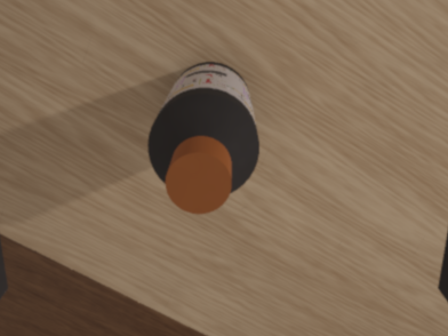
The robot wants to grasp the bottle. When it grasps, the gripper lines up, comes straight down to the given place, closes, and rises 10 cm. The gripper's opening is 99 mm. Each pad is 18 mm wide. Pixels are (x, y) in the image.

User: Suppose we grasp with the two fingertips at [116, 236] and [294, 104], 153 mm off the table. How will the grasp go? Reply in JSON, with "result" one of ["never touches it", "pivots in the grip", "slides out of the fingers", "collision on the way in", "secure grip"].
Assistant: {"result": "secure grip"}
